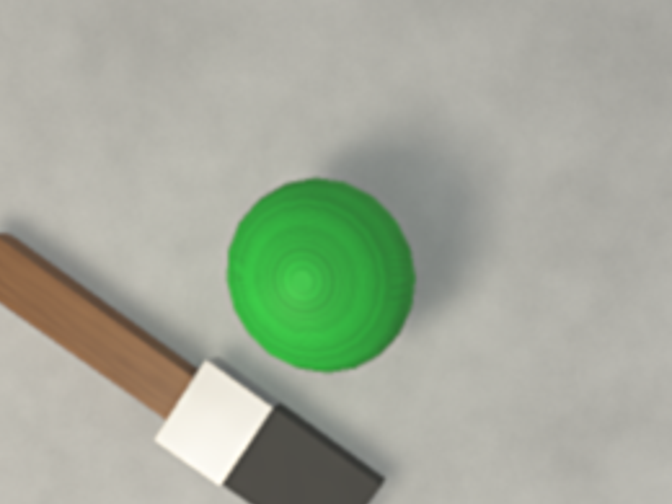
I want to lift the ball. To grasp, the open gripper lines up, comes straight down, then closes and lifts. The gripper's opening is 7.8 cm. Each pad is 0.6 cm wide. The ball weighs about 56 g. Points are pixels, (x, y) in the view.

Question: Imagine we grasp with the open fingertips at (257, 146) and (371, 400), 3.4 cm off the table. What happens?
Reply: It's held firmly, and lifts cleanly.
